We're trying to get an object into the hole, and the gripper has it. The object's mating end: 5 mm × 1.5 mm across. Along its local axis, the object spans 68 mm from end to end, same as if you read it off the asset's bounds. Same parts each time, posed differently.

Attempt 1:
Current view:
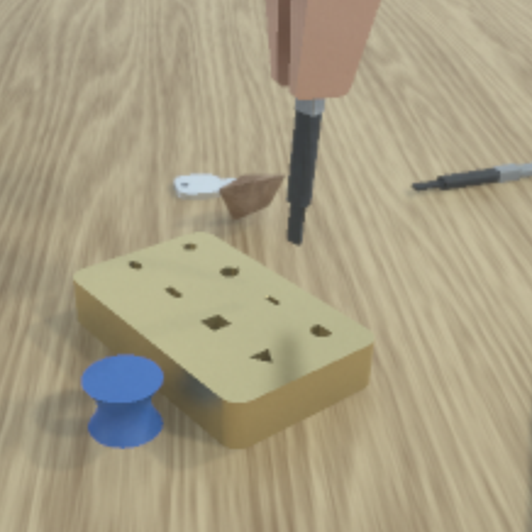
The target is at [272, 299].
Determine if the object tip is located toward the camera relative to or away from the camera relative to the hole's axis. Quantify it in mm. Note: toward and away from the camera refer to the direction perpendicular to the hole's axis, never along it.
5.8 mm away
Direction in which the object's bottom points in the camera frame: [-0.07, 0.81, 0.58]

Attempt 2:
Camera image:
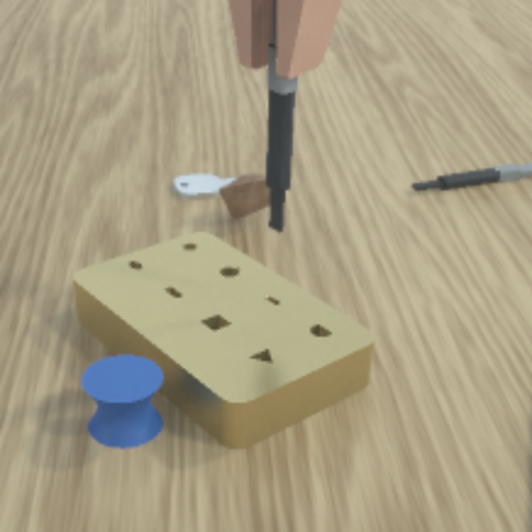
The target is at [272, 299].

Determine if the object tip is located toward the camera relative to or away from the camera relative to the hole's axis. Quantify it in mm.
0.0 mm
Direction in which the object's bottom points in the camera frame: [-0.02, 0.83, 0.56]

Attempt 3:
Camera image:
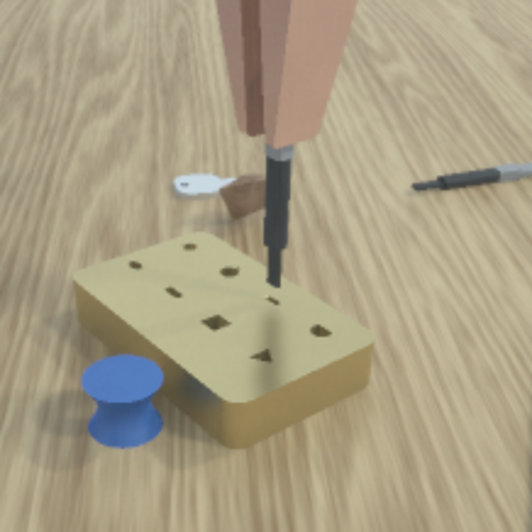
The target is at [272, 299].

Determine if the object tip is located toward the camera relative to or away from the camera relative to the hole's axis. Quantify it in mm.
0.0 mm
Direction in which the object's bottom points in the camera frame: [-0.02, 0.83, 0.56]

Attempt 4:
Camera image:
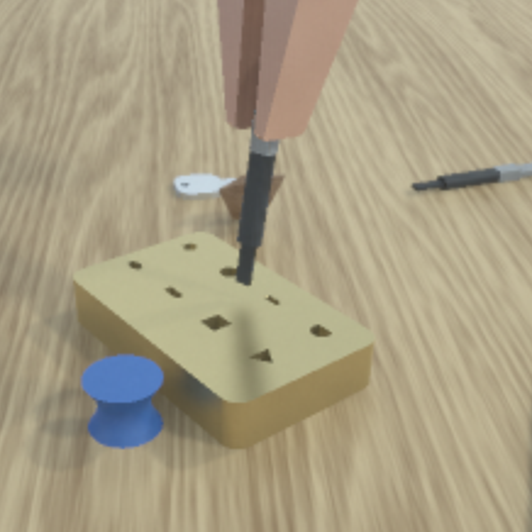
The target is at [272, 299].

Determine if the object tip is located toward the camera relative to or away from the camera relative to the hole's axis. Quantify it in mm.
0.6 mm away
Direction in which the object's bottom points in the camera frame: [-0.14, 0.86, 0.48]

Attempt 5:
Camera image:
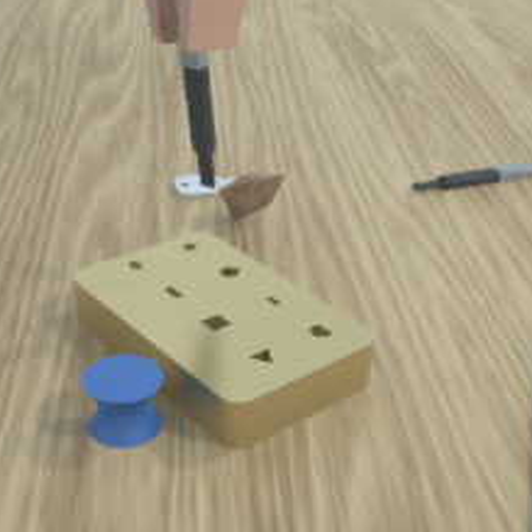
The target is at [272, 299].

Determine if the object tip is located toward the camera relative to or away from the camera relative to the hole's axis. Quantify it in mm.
23.7 mm away
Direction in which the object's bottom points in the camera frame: [0.06, 0.70, 0.71]

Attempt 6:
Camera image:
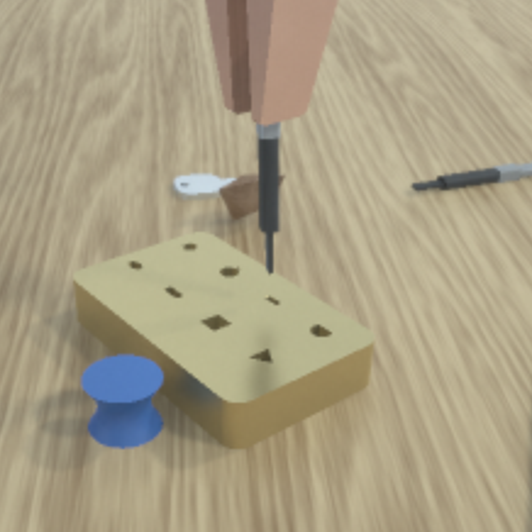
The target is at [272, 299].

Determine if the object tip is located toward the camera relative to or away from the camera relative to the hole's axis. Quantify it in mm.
1.8 mm toward
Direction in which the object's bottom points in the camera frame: [0.02, 0.86, 0.51]

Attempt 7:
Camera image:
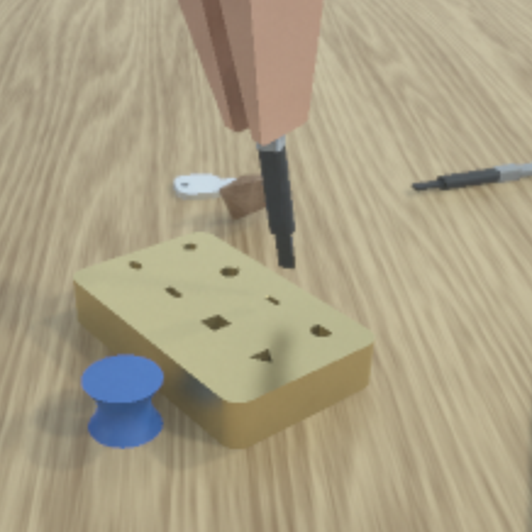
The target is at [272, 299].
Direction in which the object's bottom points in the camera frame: [0.14, 0.73, 0.67]

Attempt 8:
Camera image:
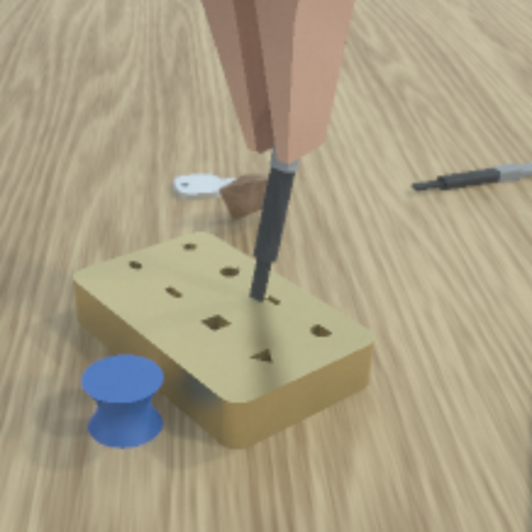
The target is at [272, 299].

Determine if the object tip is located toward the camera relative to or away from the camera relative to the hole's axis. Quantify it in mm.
0.4 mm toward
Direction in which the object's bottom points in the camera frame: [-0.18, 0.89, 0.43]
